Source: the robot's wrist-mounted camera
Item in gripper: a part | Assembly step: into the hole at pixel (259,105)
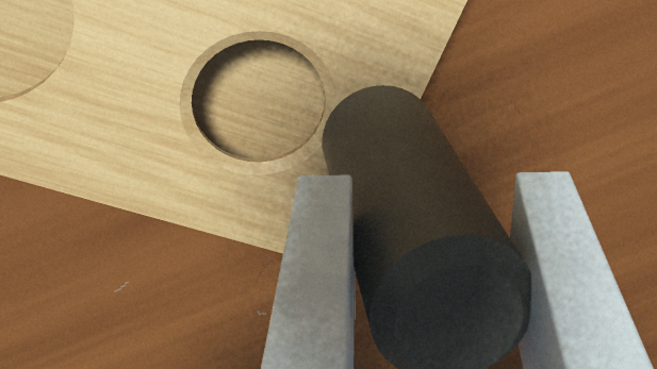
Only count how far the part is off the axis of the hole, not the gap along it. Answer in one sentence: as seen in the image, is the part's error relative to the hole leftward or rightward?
Its error is rightward.
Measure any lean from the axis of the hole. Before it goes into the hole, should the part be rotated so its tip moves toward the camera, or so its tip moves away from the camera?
It should be rotated so its tip moves toward the camera.
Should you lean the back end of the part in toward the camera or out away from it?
away
